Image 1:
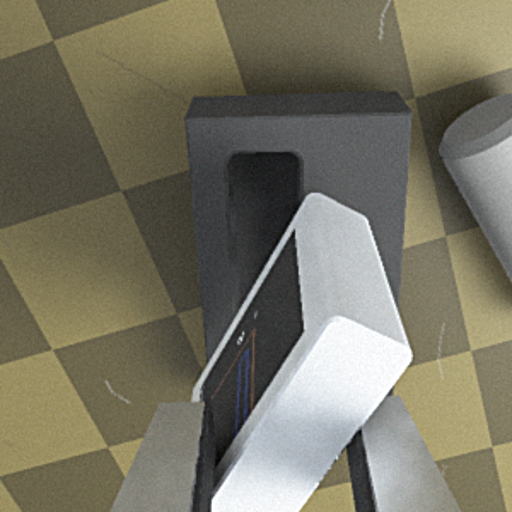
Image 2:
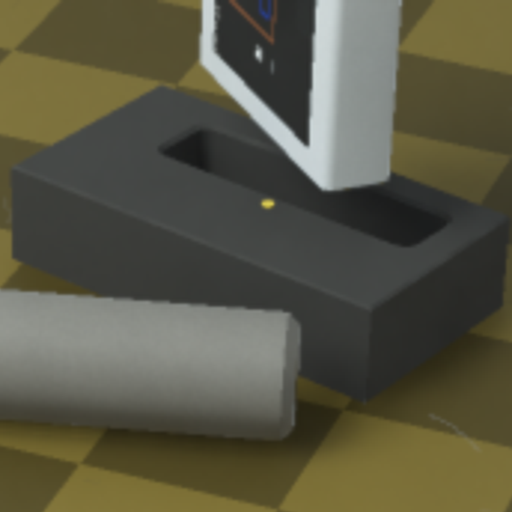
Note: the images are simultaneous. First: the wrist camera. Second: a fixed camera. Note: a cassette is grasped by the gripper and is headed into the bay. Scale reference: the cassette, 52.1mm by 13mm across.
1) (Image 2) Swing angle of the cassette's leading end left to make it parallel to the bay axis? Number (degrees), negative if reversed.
0
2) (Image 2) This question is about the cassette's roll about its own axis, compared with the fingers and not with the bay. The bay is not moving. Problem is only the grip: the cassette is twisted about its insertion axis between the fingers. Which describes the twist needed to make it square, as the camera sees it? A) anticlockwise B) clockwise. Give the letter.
A
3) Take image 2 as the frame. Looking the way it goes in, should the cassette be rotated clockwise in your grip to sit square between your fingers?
No
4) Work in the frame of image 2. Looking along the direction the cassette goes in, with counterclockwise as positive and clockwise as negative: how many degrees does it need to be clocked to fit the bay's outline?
30°
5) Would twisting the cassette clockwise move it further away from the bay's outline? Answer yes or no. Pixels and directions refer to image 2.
Yes
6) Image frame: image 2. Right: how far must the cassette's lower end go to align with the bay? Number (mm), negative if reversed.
3
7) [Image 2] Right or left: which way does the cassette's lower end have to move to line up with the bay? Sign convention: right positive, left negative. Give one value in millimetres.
3
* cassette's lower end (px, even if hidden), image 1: [274, 311]
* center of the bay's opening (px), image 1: [267, 275]
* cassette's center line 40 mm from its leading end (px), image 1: [278, 447]
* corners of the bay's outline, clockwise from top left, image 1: [226, 154], [299, 152], [302, 377], [240, 379]
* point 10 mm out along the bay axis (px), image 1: [267, 298]
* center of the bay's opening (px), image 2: [303, 183]
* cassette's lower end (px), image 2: [292, 120]
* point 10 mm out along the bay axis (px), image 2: [306, 131]
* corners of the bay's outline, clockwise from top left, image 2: [156, 150], [204, 122], [453, 217], [407, 247]
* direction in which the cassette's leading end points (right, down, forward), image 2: [-0.09, 0.78, 0.62]
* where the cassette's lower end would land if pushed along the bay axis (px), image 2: [289, 182]
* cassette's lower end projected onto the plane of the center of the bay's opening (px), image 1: [274, 284]
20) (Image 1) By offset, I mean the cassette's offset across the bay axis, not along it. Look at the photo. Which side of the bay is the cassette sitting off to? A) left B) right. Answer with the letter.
B
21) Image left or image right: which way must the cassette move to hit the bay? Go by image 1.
Image left
